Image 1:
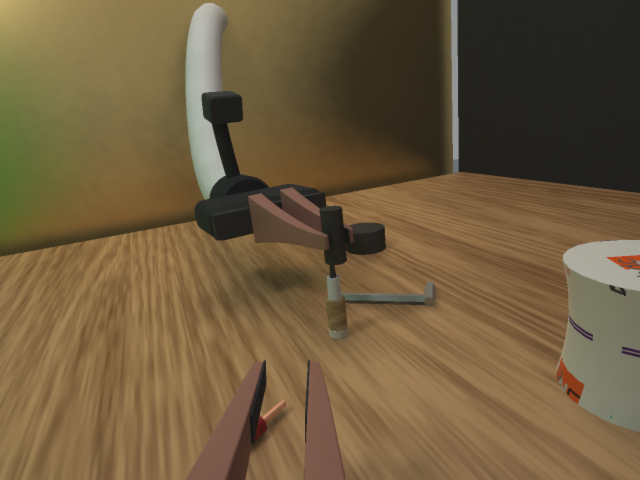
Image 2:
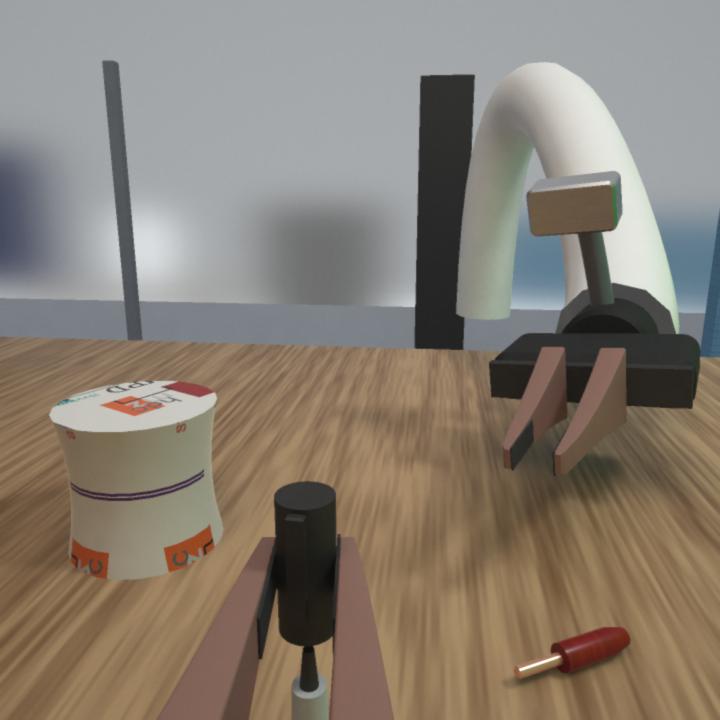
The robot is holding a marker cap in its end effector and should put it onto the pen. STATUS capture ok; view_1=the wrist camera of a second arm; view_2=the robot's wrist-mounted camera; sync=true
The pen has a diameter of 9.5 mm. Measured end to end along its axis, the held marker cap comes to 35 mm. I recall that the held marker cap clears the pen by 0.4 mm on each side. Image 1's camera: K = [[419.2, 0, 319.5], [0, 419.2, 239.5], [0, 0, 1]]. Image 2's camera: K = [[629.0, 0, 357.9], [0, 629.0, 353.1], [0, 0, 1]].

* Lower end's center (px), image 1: [335, 261]
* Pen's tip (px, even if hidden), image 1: [331, 262]
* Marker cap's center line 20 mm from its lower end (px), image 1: [333, 232]
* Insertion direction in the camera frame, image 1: [0.10, 0.95, 0.29]
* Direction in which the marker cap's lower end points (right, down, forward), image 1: [0.10, 0.95, 0.29]
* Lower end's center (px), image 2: [308, 627]
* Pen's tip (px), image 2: [308, 649]
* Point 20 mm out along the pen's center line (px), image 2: [306, 574]
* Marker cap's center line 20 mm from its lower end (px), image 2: [306, 554]
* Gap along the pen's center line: 2.1 mm
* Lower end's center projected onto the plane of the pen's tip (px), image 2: [308, 634]
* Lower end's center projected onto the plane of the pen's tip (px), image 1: [336, 264]

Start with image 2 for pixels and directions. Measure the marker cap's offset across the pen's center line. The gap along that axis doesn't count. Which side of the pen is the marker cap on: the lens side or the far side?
the far side

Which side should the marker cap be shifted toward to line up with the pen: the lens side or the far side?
the lens side

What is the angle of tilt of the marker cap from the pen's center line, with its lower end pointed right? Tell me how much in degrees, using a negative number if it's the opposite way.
0.0

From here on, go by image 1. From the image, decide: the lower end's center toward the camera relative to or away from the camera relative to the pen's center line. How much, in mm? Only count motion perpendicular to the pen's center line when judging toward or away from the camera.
4.2 mm toward

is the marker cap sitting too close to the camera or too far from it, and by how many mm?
too close to the camera, 4.2 mm

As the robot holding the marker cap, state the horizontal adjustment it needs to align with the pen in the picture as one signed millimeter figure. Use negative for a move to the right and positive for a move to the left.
+2.9 mm

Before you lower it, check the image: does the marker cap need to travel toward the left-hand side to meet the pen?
Yes
